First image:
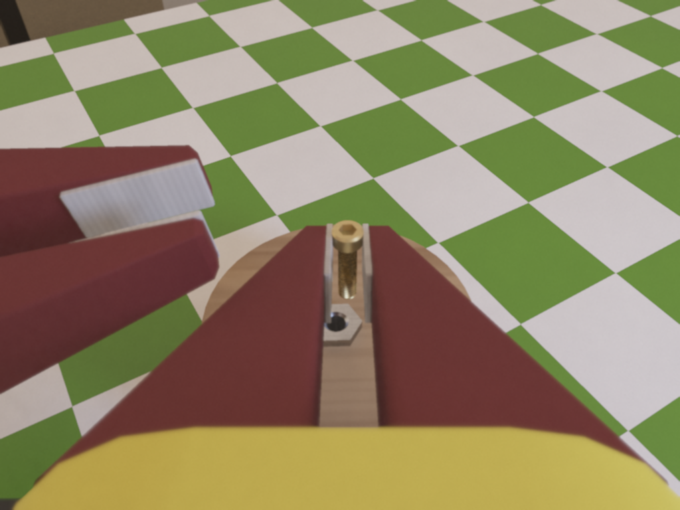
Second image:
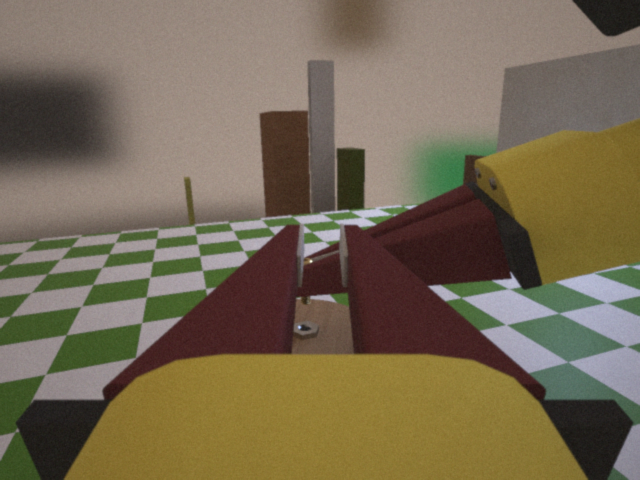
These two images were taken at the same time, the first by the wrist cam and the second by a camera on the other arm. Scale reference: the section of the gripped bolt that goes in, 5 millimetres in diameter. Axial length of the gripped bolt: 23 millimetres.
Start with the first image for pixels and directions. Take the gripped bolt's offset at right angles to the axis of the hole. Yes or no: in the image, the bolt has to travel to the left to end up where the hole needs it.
Yes
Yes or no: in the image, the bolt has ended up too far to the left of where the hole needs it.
No
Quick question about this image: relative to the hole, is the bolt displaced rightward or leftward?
It's displaced rightward.
